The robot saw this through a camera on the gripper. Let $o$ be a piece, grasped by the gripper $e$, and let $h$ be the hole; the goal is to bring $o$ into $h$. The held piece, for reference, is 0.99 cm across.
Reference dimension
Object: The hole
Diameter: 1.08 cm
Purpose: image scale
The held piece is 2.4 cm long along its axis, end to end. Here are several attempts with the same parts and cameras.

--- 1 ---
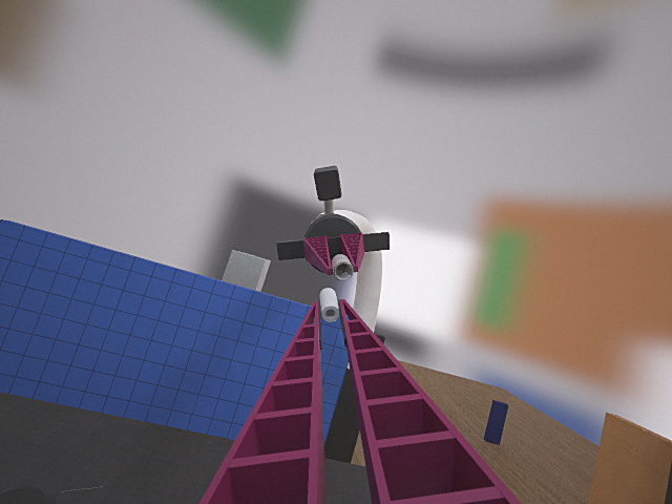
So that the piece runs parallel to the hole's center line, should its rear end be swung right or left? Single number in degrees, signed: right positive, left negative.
-1
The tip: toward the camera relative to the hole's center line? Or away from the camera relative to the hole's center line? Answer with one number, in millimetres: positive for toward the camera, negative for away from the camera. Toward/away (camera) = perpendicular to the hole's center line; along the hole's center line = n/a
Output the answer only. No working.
-6.6
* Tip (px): (327, 295)
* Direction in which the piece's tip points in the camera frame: [-0.09, -0.25, 0.96]

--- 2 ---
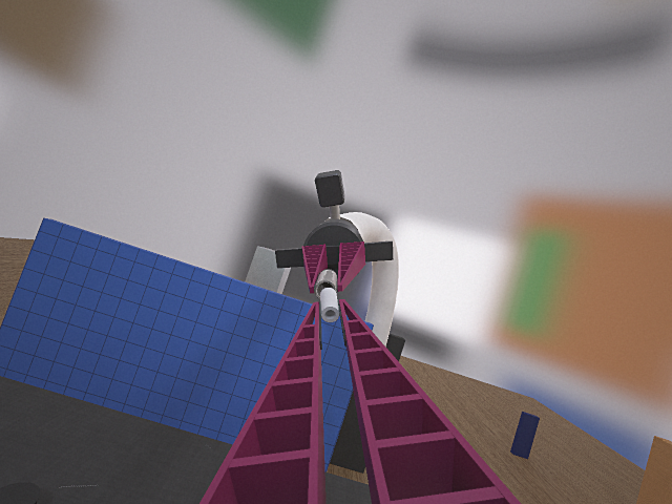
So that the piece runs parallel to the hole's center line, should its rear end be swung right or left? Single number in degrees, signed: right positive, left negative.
-7
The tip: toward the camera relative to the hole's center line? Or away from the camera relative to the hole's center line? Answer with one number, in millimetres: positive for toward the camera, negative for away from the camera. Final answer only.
1.1
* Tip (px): (328, 295)
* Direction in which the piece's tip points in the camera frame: [-0.07, -0.27, 0.96]

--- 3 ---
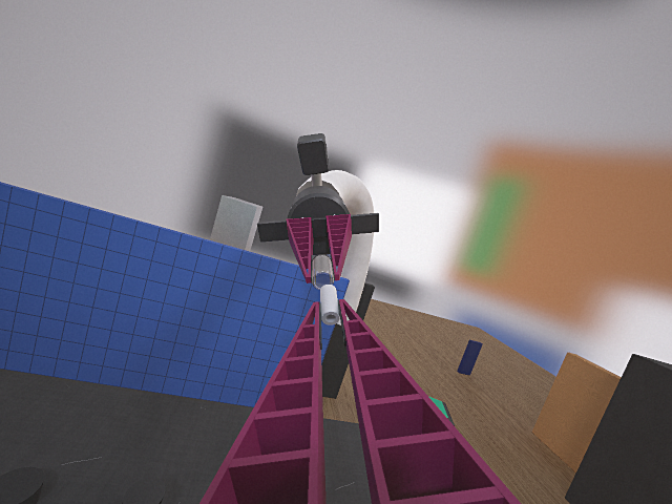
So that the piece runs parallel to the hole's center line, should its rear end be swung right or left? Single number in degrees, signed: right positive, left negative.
0
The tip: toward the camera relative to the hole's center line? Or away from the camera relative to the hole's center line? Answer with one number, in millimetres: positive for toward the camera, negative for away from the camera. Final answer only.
-0.7
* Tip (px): (328, 290)
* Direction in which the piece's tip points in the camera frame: [-0.08, -0.48, 0.87]

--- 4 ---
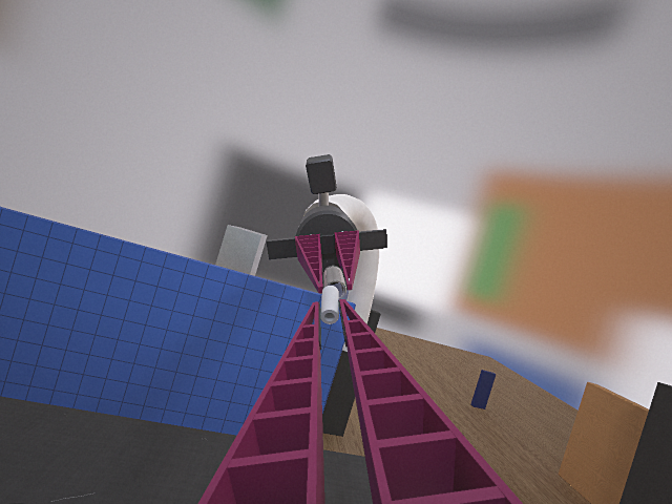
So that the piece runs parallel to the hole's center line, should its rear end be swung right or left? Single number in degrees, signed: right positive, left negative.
5
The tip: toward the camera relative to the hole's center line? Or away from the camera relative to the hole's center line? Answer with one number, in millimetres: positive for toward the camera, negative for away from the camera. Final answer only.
2.1
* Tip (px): (330, 292)
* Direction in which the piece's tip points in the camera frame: [0.00, -0.40, 0.92]
